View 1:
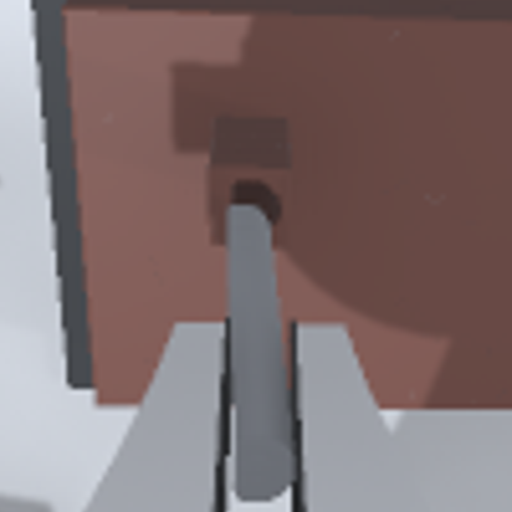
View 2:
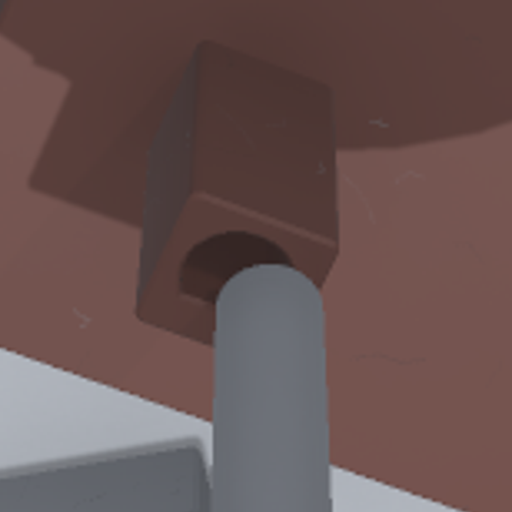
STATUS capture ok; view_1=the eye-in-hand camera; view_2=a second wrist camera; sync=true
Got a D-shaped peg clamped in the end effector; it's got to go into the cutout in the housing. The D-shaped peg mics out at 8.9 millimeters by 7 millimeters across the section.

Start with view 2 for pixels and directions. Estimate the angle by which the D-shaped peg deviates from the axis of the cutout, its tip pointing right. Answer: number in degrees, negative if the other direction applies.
0
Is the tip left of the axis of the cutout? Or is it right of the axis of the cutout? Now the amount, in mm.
Right, 2.8 mm
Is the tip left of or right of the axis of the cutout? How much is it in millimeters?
Right, 2.8 mm
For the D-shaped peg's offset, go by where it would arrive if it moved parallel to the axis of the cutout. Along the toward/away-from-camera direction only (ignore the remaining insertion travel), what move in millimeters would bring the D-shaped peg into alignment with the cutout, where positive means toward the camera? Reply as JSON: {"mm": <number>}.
{"mm": 2.4}
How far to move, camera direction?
2.4 mm toward the camera.
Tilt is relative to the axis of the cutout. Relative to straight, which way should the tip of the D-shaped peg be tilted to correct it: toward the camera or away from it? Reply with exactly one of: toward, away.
toward
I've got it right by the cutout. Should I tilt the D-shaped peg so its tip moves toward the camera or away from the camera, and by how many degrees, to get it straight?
Tip toward the camera, 2°
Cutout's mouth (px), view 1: (250, 209)
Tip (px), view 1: (242, 230)
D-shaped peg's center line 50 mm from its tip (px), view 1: (251, 375)
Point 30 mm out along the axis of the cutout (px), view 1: (247, 286)
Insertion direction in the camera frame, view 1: [-0.05, -0.56, 0.83]
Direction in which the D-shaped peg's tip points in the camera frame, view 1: [-0.09, -0.55, 0.83]
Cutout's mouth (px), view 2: (236, 284)
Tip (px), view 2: (269, 311)
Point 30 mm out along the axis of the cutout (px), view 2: (231, 506)
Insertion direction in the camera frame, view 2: [0.00, -0.42, 0.91]
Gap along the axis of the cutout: 0.3 mm
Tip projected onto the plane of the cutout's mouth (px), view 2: (269, 309)
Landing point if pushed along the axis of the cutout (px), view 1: (242, 229)
